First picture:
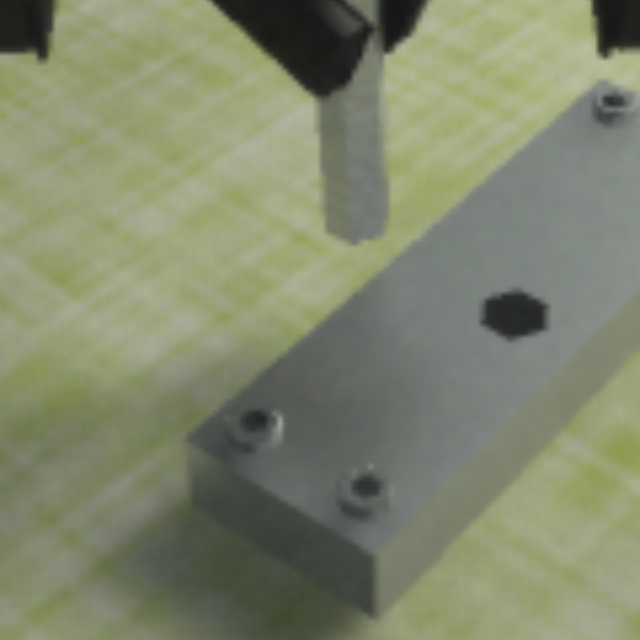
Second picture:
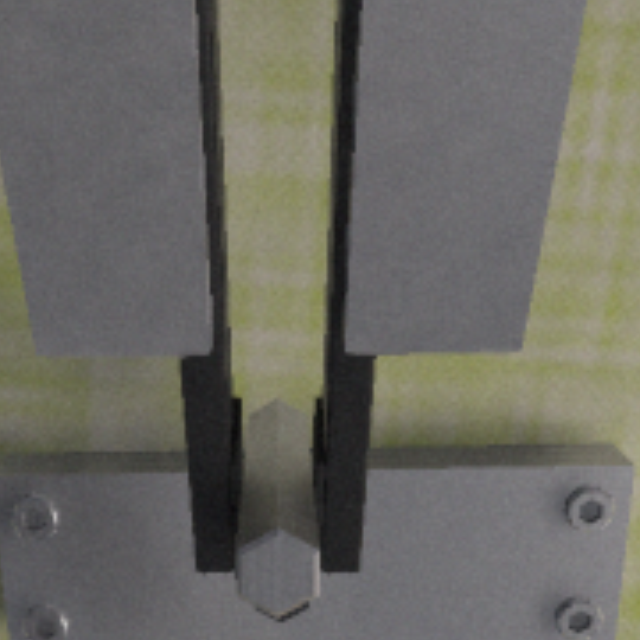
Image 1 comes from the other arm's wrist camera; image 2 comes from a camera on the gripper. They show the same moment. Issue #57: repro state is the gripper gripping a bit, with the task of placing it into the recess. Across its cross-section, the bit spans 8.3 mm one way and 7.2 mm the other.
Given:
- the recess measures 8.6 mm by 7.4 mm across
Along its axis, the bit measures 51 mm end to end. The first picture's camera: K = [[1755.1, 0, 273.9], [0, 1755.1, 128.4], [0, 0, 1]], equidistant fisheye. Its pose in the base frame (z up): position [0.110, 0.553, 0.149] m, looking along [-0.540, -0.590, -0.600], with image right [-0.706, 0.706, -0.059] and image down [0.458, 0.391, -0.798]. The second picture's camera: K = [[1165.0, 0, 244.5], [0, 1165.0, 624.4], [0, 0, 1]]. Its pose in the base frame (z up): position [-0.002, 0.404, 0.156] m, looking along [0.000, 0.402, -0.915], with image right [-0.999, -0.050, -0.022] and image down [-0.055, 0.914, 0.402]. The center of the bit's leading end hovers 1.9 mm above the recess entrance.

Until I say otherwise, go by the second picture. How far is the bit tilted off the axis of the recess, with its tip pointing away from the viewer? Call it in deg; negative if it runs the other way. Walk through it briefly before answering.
Tip at (277,430)
50 mm back along its center line: (277,571)
If it were straight, that would be at (279,574)
The difference has a component of 3.2 px toward the viewer
At about 10.87 px/mm, that's 3.2 / 10.87 = 0.3 mm
Its rear end leans asin(0.3 / 50) = 0° that way
Final answer: 0

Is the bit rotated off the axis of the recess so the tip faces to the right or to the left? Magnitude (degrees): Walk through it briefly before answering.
Tip at (277,430)
50 mm back along its center line: (277,571)
If it were straight, that would be at (279,574)
The difference has a component of 1.8 px to the left
At about 11.65 px/mm, that's 1.8 / 11.65 = 0.2 mm
Its rear end leans asin(0.2 / 50) = 0° that way
Final answer: 0 deg

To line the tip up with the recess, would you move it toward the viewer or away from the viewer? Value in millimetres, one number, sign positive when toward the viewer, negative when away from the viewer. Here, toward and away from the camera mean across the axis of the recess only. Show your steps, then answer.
The second picture: tip at (277,430), recess at (280,594)
The first picture: tip at (357,226), recess at (514,314)
Let g be the gap along the axis, d the offset away from the second picture's camera, and s the offset to the right in the second picture
s ≈ -0.1 mm
In the second picture it looks -20.5 mm out along the axis: 0.38 g + 0.93 d = -20.5
In the first picture it looks 9.9 mm out along the axis: 0.73 g - 0.37 d + 0.57 s = 9.9
Solving: g = 2.0 mm, d = -22.9 mm
Final answer: -22.9
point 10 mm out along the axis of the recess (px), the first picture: (517,248)
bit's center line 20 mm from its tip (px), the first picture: (350,91)
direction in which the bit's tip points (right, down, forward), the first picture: [0.07, 0.80, 0.60]
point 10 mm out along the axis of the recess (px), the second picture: (281,623)
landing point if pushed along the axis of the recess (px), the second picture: (277,426)
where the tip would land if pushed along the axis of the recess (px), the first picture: (357,238)
